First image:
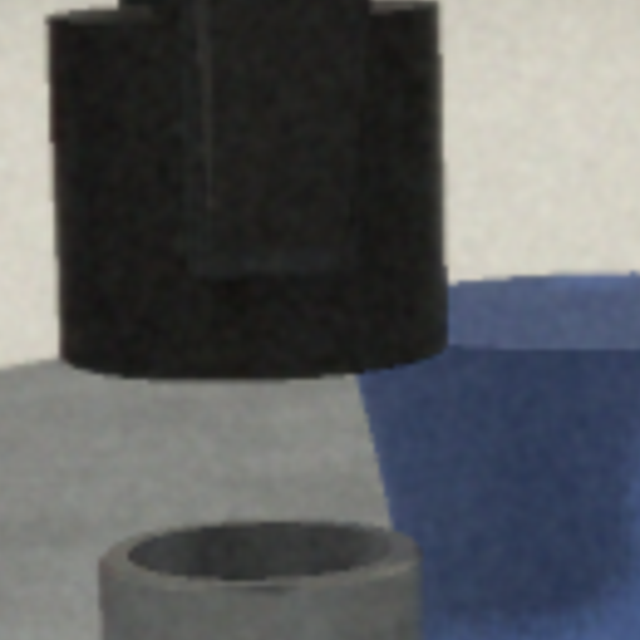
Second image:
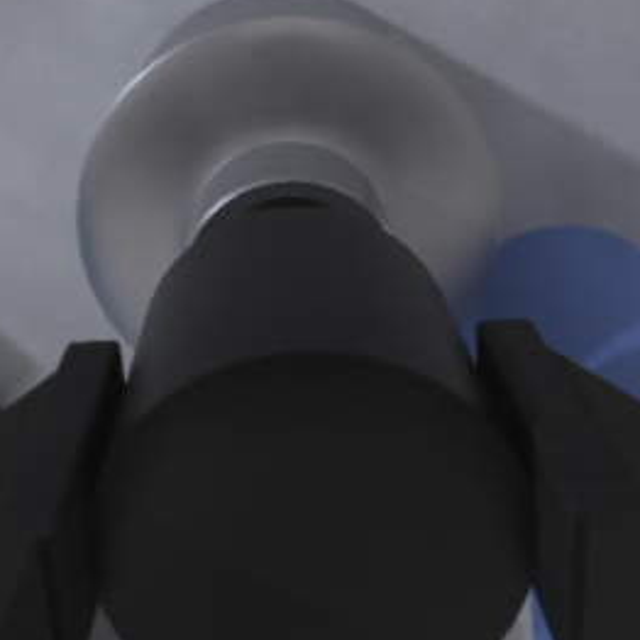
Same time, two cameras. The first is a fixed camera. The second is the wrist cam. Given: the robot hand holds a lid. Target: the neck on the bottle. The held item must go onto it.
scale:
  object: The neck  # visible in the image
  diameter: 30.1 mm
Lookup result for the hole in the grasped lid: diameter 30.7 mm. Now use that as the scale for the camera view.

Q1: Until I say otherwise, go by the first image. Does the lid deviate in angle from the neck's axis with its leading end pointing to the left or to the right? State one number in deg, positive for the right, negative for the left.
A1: 0

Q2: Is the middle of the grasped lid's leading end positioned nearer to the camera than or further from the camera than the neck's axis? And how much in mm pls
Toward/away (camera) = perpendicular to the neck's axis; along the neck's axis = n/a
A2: 0.0 mm

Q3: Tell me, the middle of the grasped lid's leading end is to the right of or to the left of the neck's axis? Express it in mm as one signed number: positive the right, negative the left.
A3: 0.0
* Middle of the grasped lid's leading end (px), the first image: (253, 350)
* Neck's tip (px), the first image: (260, 550)
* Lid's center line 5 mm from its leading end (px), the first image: (252, 296)
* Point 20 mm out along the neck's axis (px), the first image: (253, 335)
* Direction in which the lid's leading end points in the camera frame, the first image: [0.04, 0.99, 0.16]
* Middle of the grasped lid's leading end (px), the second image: (297, 352)
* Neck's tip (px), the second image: (291, 282)
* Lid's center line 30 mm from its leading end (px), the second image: (310, 542)
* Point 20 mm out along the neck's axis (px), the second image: (297, 358)
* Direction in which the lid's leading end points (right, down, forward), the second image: [0.02, -0.27, 0.96]
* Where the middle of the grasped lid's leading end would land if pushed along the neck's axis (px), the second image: (292, 282)
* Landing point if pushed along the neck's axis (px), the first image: (260, 550)
